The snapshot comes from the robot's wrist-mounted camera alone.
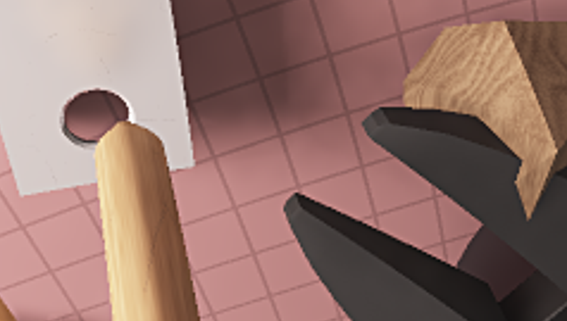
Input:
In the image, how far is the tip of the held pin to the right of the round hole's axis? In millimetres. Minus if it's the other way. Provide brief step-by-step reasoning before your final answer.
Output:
Tip at (125, 131), round hole at (97, 119)
Gap along the axis ≈ 13.7 mm
Pushed straight in, it lands at (119, 95)
Its miss has a component of 25.6 px right
Scale that way ≈ 4.91 px/mm
Offset = 25.6 / 4.91 = 5.2 mm
Answer: 5.2
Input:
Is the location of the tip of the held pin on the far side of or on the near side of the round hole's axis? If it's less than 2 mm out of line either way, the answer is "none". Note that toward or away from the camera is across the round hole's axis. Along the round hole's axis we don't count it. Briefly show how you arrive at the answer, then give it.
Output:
Tip at (125, 131), round hole at (97, 119)
Gap along the axis ≈ 13.7 mm
Pushed straight in, it lands at (119, 95)
Its miss has a component of 21.0 px to the near side
Scale that way ≈ 4.07 px/mm
Offset = 21.0 / 4.07 = 5.2 mm
Answer: Near side
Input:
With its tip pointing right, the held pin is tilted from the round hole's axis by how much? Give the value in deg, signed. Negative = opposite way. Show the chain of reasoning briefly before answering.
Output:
Tip at (125, 131)
50 mm back along its center line: (155, 313)
If it were straight, that would be at (155, 313)
The difference has a component of 0.0 px left
At about 6.56 px/mm, that's 0.0 / 6.56 = 0.0 mm
Its back end leans asin(0.0 / 50) = 0° that way
Answer: 0
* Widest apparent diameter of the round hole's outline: 66 px
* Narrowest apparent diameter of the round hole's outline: 54 px
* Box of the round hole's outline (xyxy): [64, 91, 130, 146]
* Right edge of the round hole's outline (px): (130, 115)
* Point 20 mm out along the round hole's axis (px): (104, 175)
